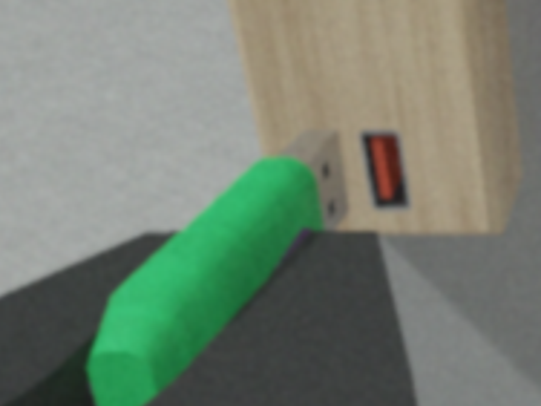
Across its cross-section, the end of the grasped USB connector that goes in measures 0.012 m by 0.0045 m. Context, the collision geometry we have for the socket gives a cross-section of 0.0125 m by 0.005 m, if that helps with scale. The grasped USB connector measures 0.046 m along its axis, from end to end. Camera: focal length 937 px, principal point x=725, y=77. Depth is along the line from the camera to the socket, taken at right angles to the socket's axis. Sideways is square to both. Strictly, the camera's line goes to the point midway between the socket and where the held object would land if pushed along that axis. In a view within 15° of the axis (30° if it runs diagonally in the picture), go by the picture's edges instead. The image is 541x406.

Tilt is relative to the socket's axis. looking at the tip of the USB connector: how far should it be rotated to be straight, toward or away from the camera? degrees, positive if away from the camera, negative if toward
-4.2°
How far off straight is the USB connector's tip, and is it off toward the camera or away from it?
4.2°, away from the camera
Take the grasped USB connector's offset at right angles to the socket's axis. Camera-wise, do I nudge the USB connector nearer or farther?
farther
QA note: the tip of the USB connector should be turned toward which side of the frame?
Left
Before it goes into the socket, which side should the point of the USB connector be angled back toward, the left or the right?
It should be angled back toward the left.
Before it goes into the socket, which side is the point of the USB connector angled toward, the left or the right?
It's angled toward the right.
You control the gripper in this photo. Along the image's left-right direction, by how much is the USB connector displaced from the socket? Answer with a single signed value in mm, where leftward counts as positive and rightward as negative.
+6.5 mm
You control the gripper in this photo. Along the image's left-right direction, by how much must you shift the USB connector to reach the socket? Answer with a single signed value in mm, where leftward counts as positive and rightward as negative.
-6.5 mm
